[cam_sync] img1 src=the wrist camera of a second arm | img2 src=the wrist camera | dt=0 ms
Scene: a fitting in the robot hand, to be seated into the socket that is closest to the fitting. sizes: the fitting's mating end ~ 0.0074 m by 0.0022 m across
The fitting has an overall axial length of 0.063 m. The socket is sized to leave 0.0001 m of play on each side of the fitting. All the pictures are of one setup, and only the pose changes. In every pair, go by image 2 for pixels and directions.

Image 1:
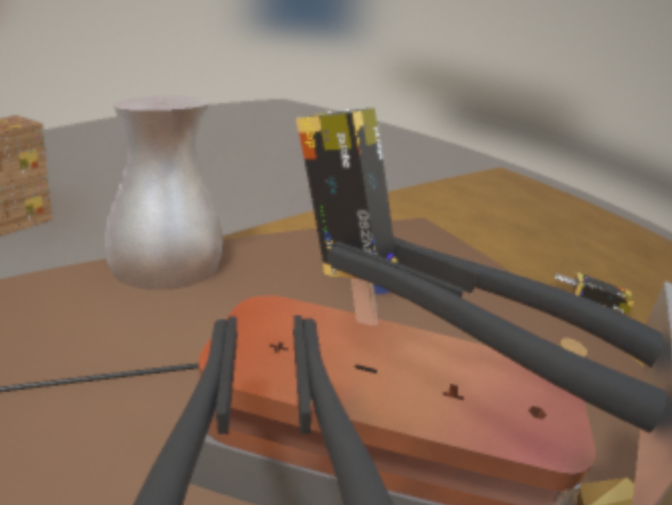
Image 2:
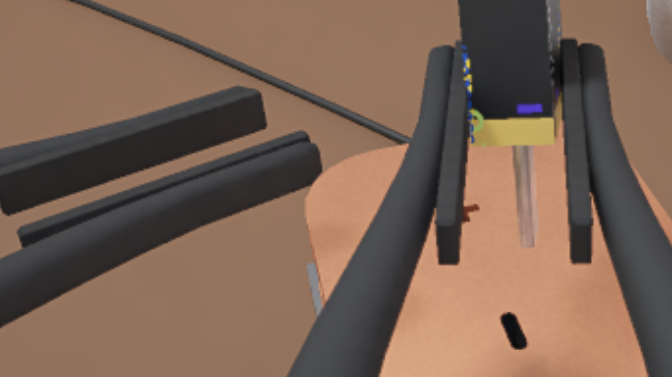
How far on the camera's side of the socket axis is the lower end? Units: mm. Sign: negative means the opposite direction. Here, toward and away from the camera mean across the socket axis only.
-3.6
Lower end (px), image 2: (529, 237)
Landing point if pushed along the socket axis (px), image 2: (530, 312)

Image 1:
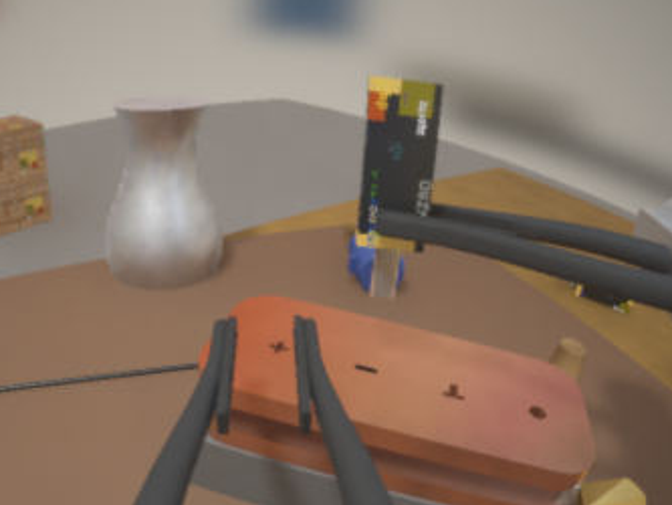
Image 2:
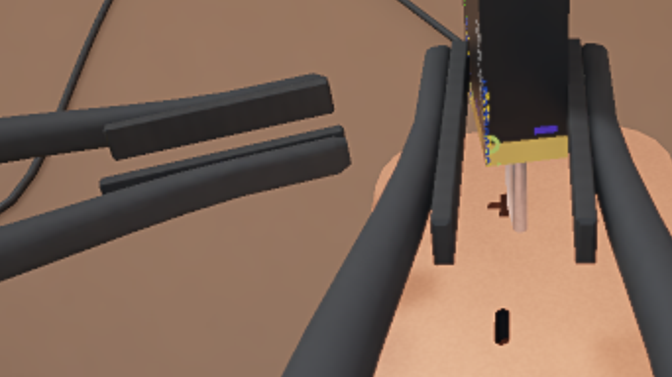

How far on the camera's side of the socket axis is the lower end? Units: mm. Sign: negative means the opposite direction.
0.5
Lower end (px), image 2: (517, 217)
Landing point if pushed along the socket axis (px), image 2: (529, 325)

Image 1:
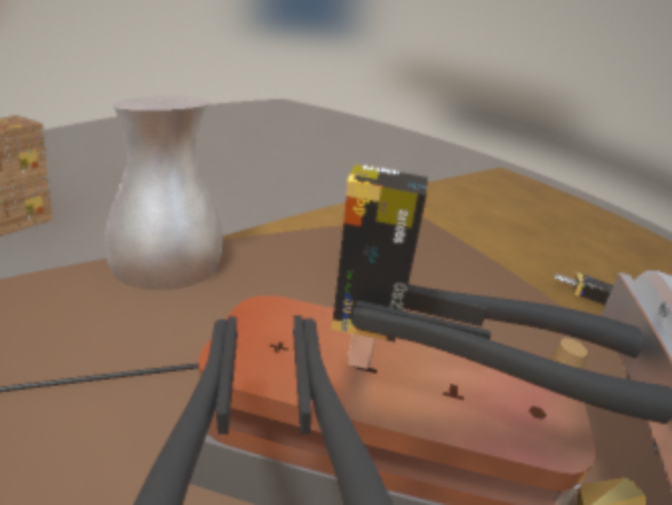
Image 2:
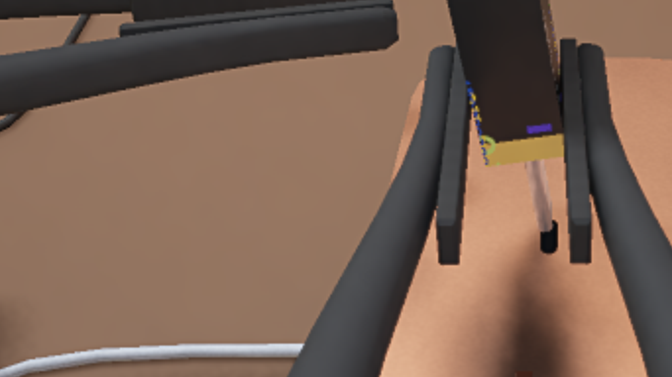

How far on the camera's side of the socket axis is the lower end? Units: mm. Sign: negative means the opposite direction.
-2.6
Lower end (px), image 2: (545, 216)
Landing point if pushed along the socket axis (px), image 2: (545, 224)

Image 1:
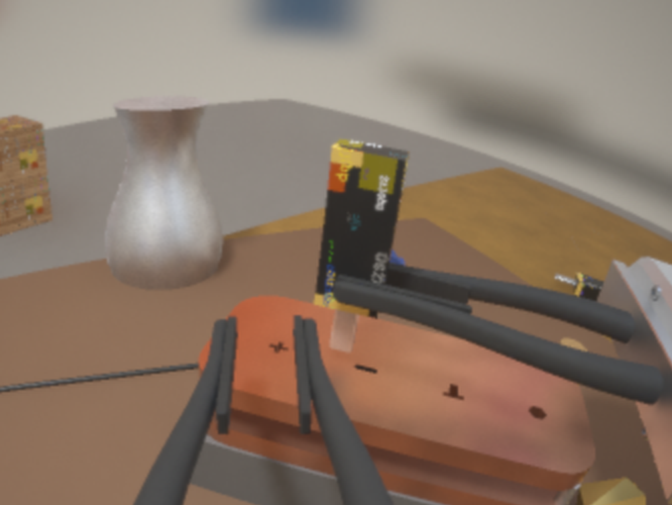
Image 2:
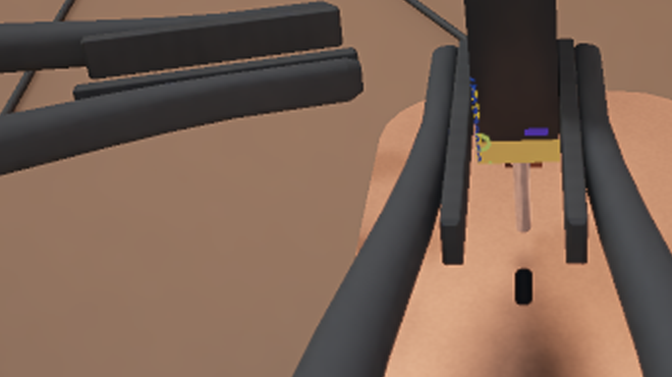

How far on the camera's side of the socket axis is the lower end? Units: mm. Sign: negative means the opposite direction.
-9.1
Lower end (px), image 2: (523, 216)
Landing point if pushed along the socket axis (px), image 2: (524, 244)
